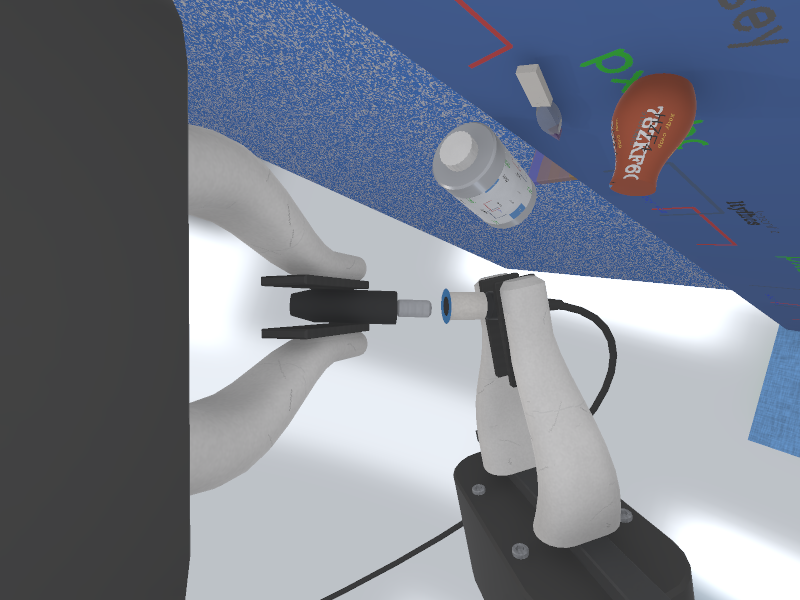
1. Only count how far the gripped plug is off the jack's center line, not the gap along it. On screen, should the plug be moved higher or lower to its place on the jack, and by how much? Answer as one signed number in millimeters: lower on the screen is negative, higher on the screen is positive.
+0.8 mm

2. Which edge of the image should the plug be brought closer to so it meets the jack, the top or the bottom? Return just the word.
top

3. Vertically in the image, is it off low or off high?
Low

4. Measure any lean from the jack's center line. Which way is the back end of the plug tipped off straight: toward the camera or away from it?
The back end is tipped away from the camera.

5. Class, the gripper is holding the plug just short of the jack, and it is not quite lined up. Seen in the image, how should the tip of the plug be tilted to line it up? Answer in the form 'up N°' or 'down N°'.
up 3°

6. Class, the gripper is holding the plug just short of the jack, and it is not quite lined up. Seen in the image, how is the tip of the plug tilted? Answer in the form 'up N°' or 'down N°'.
down 3°
